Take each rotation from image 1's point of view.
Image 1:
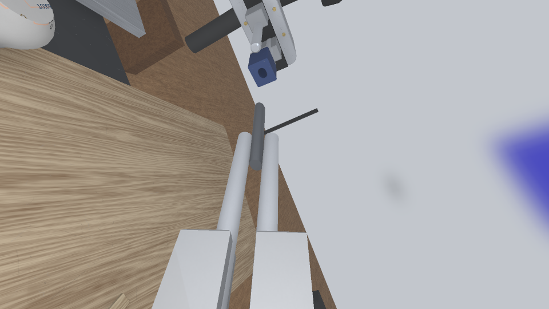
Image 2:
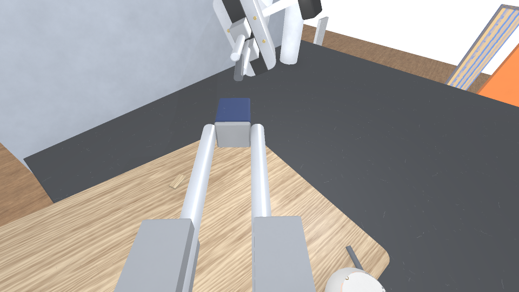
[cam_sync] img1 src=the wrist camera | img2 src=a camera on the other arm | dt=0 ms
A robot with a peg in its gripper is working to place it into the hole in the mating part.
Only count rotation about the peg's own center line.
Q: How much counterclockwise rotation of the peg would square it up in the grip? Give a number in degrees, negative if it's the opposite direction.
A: -24
